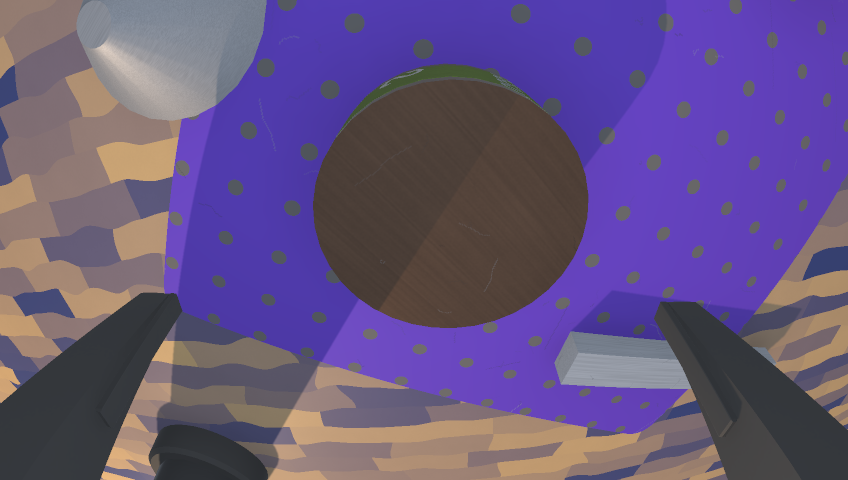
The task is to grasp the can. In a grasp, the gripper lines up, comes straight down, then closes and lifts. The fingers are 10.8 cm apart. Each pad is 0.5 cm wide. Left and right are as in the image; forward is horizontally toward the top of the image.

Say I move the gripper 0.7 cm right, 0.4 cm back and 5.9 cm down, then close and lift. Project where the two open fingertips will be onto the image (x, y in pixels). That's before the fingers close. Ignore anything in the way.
[279, 204] and [597, 210]

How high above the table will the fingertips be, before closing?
2.4 cm

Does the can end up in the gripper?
Yes.
